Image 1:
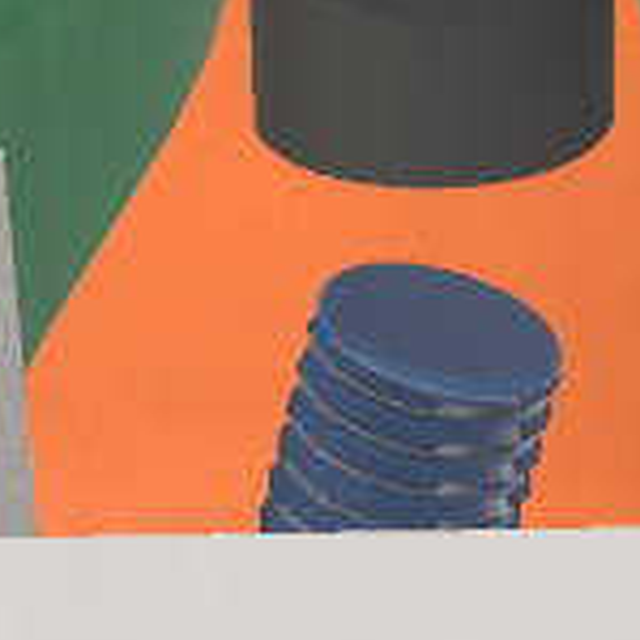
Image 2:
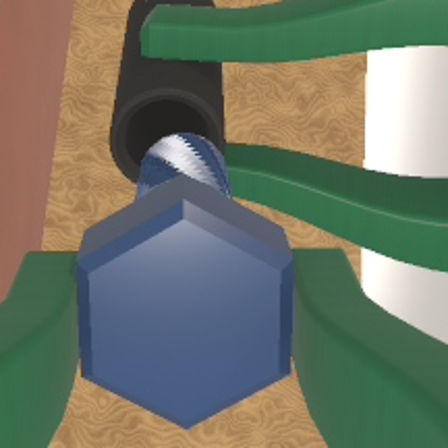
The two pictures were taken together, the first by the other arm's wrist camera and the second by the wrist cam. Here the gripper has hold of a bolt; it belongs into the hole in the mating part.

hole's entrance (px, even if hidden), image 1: [433, 119]
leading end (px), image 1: [442, 318]
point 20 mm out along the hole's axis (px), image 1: [438, 418]
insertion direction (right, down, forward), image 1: [-0.01, -0.98, -0.22]
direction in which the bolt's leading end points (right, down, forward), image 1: [0.24, -0.95, -0.20]
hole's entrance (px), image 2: [167, 143]
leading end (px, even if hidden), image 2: [183, 174]
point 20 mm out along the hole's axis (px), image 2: [164, 196]
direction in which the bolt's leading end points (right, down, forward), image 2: [-0.01, -0.33, 0.94]
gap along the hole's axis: 11.6 mm
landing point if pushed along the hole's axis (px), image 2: [184, 145]
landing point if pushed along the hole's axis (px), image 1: [440, 139]
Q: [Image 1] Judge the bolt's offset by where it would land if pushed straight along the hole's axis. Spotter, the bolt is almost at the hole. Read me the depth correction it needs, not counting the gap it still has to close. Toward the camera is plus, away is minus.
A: -3.2 mm
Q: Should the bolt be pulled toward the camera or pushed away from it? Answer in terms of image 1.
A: pushed
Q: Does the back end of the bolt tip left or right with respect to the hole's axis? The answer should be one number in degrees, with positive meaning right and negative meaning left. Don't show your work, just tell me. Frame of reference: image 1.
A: -14.7
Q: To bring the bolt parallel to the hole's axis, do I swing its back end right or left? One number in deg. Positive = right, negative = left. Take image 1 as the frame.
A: 14.7
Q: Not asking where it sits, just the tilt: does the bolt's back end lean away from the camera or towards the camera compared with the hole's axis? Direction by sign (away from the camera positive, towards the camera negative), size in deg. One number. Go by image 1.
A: -0.8
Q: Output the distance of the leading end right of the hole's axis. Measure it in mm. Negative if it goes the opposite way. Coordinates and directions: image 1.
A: 0.4
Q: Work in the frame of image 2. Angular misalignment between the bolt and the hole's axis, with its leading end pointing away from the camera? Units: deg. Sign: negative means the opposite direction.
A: 14.7
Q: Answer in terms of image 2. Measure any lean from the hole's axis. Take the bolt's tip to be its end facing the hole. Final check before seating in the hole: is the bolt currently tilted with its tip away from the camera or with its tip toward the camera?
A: It is tilted with its tip 14.7° away from the camera.
